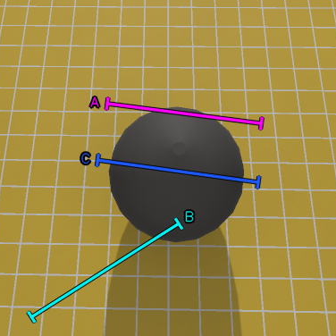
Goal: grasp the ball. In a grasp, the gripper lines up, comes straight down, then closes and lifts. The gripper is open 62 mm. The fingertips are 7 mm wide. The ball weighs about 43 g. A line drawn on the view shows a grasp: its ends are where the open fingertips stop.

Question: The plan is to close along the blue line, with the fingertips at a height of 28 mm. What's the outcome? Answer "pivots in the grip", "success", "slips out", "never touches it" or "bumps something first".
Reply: success
